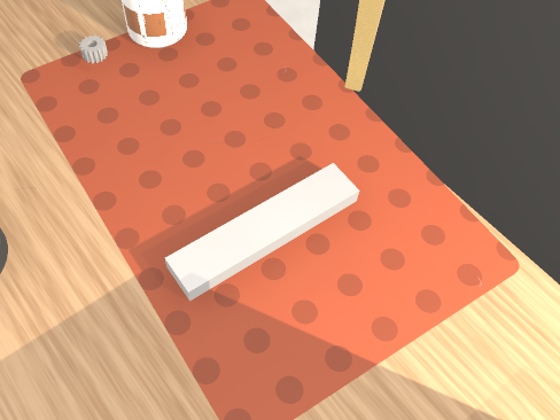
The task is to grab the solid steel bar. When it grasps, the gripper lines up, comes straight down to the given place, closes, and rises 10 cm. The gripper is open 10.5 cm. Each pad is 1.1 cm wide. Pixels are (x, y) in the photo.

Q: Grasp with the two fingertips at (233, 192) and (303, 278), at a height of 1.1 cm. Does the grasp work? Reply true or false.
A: true
